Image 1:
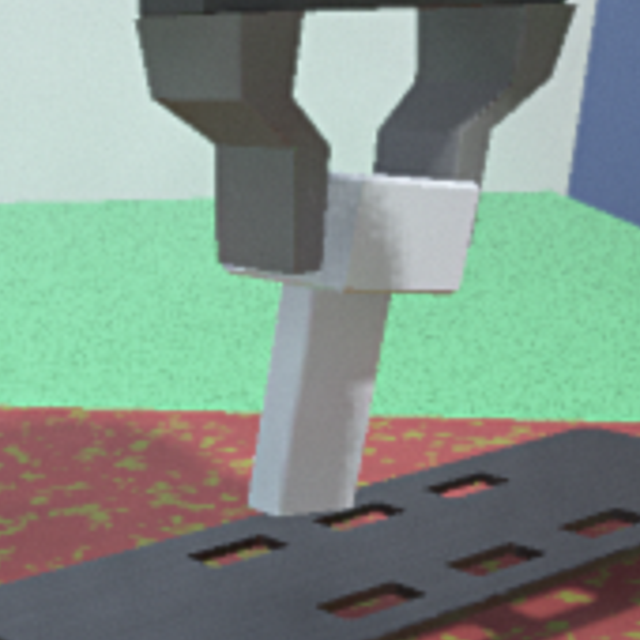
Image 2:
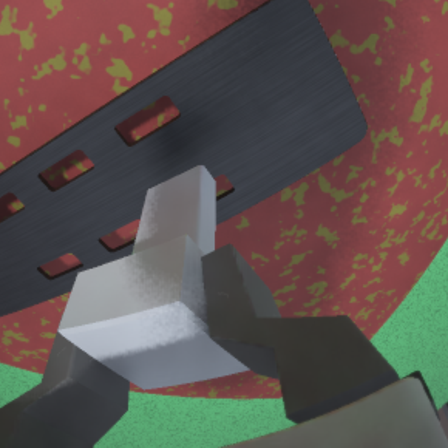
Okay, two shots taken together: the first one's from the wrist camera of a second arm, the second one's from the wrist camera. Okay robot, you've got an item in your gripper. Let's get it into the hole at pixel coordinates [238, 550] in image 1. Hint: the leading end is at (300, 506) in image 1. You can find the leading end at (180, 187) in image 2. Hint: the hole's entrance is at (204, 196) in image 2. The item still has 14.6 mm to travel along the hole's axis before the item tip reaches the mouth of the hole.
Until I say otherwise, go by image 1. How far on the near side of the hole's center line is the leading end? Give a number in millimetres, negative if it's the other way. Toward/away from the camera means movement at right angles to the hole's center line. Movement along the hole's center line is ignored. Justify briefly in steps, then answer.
Image 1: leading end at (300, 506), hole at (238, 550)
Image 2: leading end at (180, 187), hole at (204, 196)
Let g be the gap along the axis, d the offset away from image 1's camera, and s the offset to the right in image 1
s ≈ 12.7 mm
In image 1 it looks 9.7 mm out along the axis: 0.94 g + 0.33 d - 0.01 s = 9.7
In image 2 it looks -4.1 mm out along the axis: 0.59 g + 0.76 d - 0.29 s = -4.1
Solving: g = 14.6 mm, d = -11.9 mm
Answer: 11.9
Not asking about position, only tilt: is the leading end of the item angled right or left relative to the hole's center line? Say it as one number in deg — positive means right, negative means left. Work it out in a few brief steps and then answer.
Leading end at (300, 506)
50 mm back along its center line: (342, 258)
If it were straight, that would be at (319, 259)
The difference has a component of 24.1 px right
At about 5.2 px/mm, that's 24.1 / 5.2 = 4.6 mm
Its rear end leans asin(4.6 / 50) = 5° that way, so its leading end points left
Answer: -5
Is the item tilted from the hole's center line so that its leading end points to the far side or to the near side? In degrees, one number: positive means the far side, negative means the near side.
-5
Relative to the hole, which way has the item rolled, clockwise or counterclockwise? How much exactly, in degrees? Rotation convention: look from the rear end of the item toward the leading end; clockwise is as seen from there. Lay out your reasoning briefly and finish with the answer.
Across its leading end, its midline runs from (283, 500) to (317, 512)
Matched to the hole, that would run from (283, 500) to (317, 512)
So it's rolled about 0°
Answer: 0°
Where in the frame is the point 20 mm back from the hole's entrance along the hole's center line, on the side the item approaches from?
(243, 464)
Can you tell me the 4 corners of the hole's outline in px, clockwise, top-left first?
(183, 555), (260, 533), (292, 545), (214, 567)
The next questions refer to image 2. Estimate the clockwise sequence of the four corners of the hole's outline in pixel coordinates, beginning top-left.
(172, 201), (223, 173), (236, 190), (186, 217)
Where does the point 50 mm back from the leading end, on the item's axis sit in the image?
(165, 305)
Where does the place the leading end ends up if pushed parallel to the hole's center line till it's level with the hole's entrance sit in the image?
(179, 166)
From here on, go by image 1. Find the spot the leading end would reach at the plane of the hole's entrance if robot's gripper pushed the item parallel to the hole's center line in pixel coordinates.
(295, 570)
